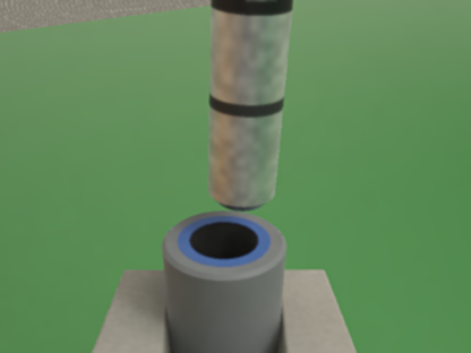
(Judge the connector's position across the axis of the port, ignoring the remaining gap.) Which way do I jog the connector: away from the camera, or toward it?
toward
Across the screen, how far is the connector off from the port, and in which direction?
1.6 mm to the right
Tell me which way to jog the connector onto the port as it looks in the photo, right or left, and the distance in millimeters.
Left, 1.6 millimeters
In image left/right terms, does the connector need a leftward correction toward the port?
Yes
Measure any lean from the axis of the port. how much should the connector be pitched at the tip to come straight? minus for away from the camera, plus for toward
-2°
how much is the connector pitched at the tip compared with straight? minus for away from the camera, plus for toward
+2°
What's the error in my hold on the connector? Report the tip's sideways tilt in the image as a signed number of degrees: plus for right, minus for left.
-2°
